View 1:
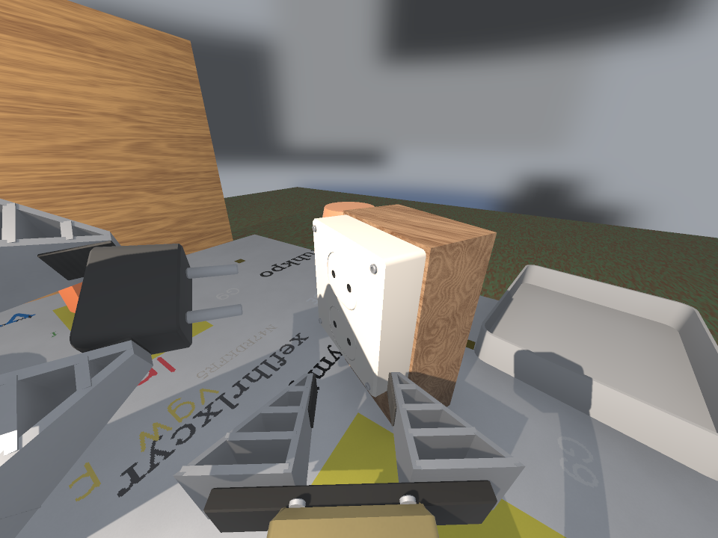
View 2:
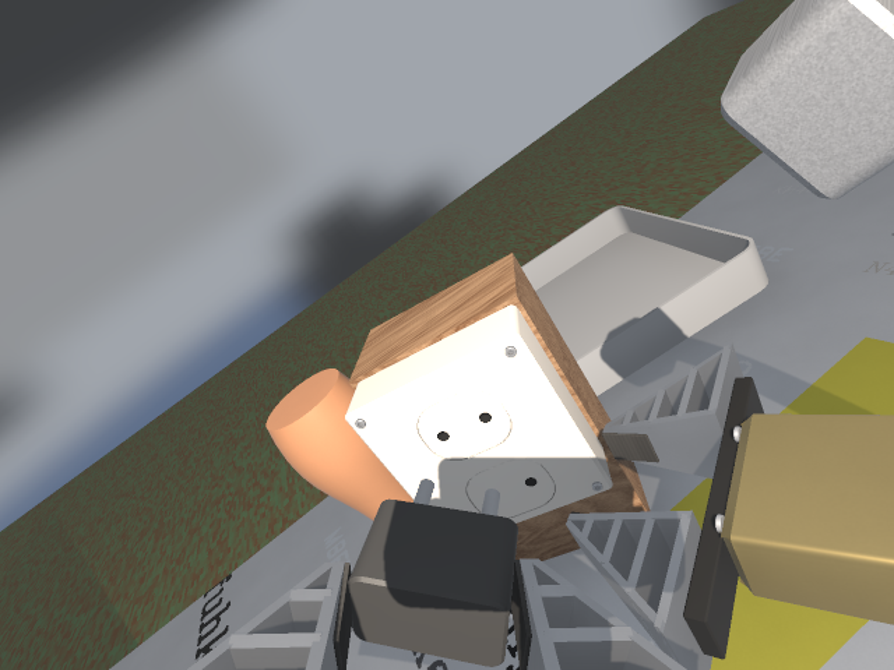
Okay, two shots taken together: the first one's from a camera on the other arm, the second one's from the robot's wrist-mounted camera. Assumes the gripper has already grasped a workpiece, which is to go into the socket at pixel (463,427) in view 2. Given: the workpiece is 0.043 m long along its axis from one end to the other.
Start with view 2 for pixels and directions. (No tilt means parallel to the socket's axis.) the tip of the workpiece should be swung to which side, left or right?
left
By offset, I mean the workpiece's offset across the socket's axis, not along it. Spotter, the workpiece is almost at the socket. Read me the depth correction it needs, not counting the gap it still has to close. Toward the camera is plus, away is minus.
-18.4 mm
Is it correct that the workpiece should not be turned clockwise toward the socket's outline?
Yes
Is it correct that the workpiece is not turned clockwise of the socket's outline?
No
